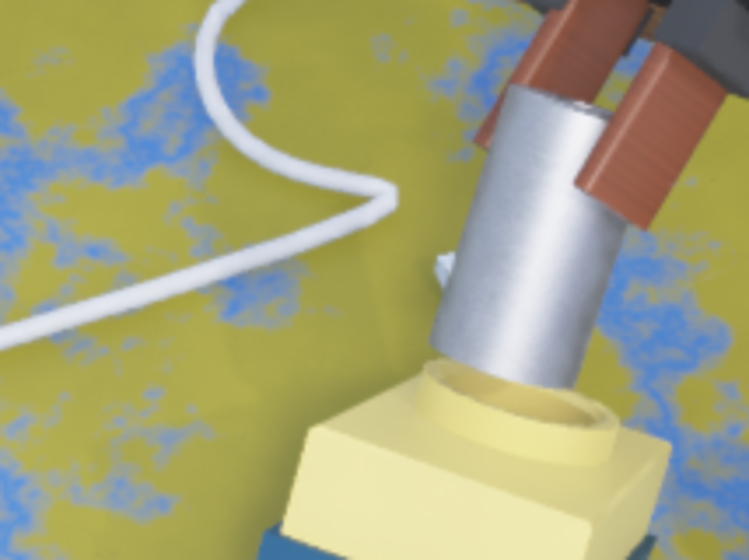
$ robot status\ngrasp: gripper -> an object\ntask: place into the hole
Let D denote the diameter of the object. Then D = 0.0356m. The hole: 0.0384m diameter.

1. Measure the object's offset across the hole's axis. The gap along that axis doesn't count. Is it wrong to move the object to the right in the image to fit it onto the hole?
No

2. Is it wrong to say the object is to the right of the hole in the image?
Yes
